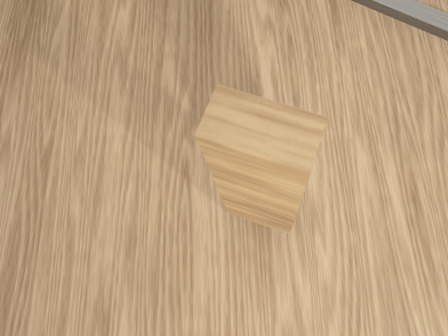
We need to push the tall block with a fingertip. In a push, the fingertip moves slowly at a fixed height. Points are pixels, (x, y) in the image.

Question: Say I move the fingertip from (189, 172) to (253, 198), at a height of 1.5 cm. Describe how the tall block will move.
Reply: It slides along with almost no turn.
